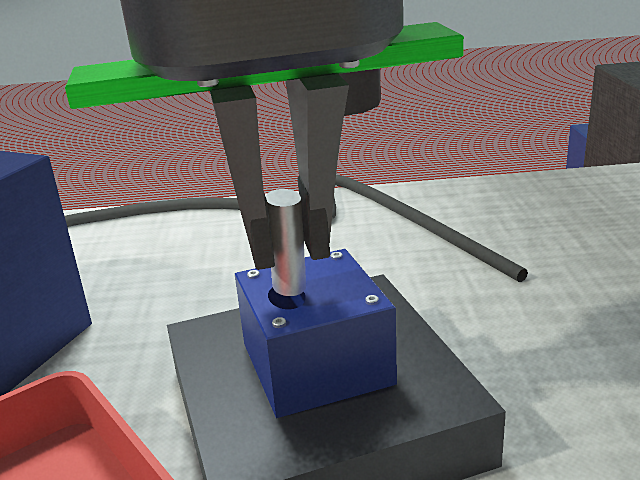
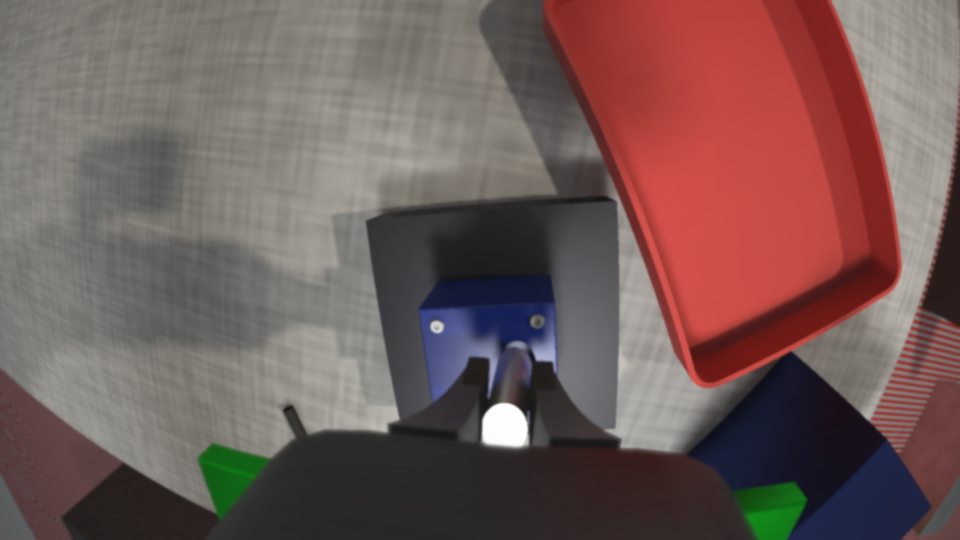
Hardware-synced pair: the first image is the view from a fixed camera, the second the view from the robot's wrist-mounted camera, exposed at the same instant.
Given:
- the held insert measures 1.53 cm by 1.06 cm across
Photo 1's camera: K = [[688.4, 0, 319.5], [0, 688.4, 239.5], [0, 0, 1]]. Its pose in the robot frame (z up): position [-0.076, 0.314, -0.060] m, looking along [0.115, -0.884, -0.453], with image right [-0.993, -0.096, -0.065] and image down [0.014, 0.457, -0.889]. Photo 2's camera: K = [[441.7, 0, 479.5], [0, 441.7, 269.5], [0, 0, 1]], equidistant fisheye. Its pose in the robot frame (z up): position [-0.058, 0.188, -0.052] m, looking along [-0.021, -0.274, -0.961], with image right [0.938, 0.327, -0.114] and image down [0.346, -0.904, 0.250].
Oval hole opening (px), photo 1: (286, 296)
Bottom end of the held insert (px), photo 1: (289, 284)
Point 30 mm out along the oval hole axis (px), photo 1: (278, 210)
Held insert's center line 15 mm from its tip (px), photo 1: (286, 241)
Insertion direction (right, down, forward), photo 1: [0.06, 0.89, 0.45]
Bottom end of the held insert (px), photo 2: (514, 369)
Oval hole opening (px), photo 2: (517, 365)
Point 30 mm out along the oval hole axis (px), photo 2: (513, 420)
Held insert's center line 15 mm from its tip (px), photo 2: (509, 397)
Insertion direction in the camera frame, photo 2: [0.11, -0.25, 0.96]
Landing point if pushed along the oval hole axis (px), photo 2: (514, 362)
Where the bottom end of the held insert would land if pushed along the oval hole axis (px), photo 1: (290, 296)
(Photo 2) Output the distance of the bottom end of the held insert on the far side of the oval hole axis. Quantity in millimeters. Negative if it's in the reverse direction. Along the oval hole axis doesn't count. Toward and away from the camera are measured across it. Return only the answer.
-0.9
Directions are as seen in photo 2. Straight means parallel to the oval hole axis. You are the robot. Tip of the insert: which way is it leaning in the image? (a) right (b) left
a
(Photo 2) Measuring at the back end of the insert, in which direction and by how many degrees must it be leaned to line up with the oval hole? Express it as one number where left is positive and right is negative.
-2°
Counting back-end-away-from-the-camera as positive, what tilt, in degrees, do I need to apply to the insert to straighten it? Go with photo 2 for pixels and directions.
-3 degrees
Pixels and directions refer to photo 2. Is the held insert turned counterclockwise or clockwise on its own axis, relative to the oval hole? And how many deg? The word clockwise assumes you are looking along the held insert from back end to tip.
7 degrees clockwise
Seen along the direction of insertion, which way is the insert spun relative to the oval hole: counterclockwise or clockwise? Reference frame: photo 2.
It's spun clockwise.
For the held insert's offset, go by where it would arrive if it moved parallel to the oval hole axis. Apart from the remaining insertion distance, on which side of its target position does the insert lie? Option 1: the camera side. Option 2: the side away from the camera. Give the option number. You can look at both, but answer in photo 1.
1
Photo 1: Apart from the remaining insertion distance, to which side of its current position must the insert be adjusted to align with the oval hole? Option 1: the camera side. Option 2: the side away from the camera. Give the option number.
2
